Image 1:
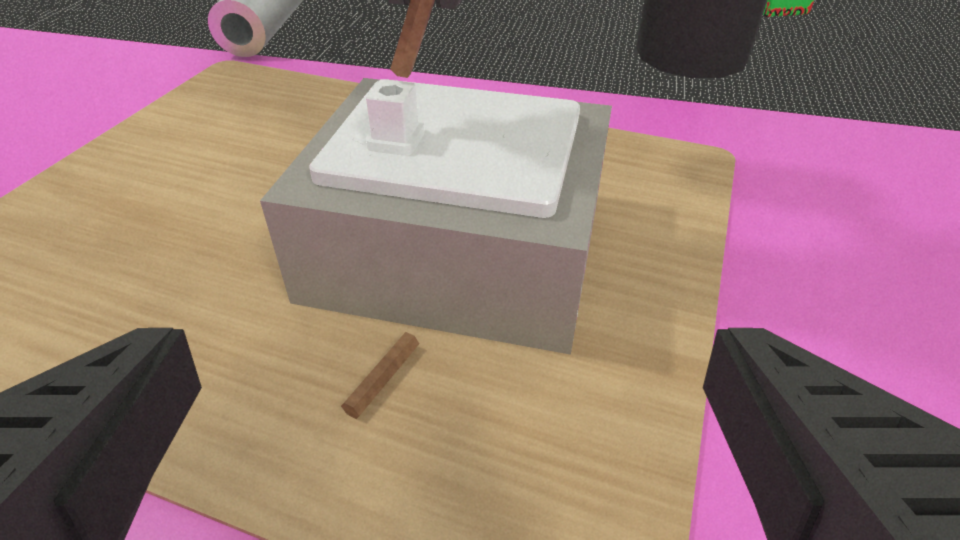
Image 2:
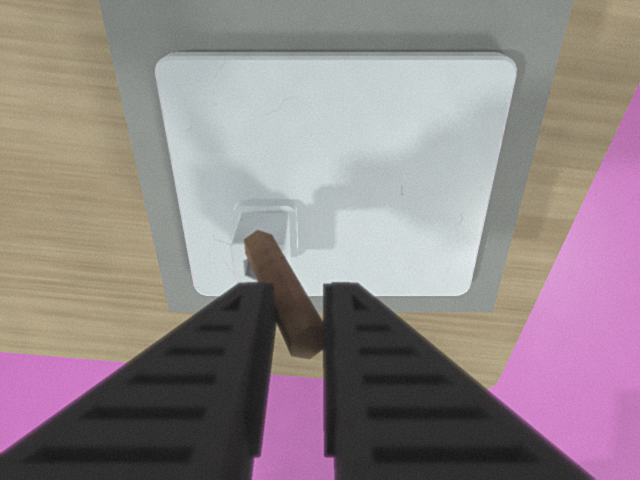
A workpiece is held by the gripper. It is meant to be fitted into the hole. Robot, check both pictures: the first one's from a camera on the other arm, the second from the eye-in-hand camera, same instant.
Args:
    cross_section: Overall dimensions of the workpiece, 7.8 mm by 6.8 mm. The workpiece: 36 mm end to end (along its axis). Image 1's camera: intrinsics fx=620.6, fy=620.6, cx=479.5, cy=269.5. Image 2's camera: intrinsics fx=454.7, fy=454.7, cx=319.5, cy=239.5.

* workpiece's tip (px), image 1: (400, 71)
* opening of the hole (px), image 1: (391, 90)
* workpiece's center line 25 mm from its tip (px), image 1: (421, 5)
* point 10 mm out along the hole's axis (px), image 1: (388, 62)
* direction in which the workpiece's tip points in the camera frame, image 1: [-0.35, 0.64, 0.68]
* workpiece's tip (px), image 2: (258, 244)
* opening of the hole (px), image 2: (259, 268)
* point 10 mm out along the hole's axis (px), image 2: (254, 292)
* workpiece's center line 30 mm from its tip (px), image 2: (299, 322)
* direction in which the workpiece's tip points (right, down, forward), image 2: [-0.36, -0.48, 0.80]
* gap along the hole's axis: 3 mm
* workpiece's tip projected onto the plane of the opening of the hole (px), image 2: (259, 237)
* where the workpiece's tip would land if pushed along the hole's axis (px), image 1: (401, 79)

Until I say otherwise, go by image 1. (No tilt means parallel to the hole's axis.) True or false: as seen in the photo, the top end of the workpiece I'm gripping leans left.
False

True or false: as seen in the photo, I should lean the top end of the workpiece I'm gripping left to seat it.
True

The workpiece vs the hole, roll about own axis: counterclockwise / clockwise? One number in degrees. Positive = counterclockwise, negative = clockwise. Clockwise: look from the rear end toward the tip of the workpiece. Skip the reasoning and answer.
0.0

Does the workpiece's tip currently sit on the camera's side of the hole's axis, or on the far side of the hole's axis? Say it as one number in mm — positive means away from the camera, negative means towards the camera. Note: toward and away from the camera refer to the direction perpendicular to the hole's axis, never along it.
8

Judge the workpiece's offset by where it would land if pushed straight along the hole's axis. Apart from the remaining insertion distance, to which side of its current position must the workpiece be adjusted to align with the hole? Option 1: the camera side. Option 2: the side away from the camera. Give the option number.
1

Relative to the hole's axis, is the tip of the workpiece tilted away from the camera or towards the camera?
away

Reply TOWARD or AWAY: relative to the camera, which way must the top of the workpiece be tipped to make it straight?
AWAY

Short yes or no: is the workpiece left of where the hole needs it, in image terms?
No

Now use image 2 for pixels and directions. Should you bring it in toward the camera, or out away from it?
Out away from it
